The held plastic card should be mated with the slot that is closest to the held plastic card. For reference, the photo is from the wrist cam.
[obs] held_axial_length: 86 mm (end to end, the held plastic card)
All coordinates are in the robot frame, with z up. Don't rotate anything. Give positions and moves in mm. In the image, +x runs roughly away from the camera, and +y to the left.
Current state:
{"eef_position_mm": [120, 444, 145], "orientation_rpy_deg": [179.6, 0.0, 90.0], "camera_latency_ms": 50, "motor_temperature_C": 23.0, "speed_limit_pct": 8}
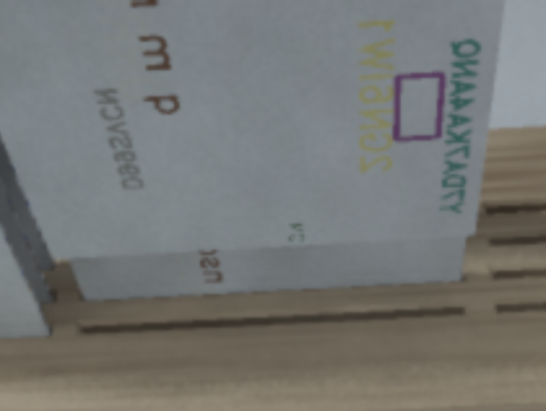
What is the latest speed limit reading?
8%

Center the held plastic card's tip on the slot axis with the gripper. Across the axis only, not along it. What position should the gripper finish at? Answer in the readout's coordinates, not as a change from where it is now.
[120, 444, 145]

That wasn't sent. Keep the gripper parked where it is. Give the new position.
[120, 444, 145]
